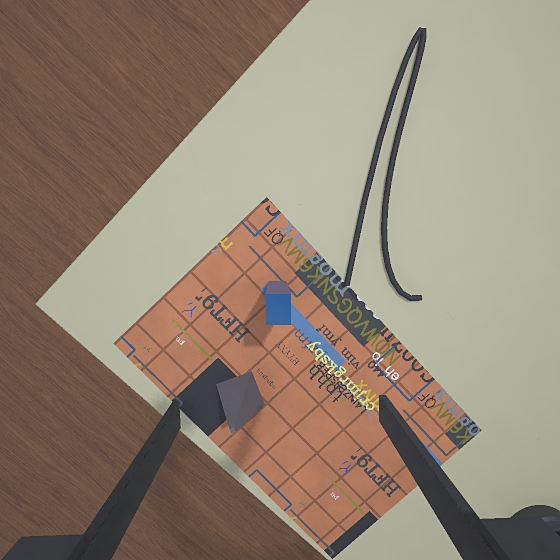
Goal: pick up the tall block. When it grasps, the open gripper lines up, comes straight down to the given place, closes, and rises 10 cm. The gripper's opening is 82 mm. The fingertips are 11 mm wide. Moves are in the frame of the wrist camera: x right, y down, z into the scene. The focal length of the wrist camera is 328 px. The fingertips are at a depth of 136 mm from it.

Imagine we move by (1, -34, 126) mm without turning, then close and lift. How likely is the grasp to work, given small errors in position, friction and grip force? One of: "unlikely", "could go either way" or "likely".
could go either way

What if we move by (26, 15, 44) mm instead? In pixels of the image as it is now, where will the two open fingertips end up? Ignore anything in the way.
(252, 408) and (401, 403)

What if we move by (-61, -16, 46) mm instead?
(94, 351) and (243, 347)

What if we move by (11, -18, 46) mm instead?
(226, 347) and (373, 342)

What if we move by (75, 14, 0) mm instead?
(362, 448) and (558, 441)

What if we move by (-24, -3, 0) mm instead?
(122, 407) and (320, 400)

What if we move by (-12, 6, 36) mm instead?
(178, 397) and (334, 392)

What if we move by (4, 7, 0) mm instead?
(190, 431) and (387, 424)

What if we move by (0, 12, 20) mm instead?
(193, 422) and (365, 416)
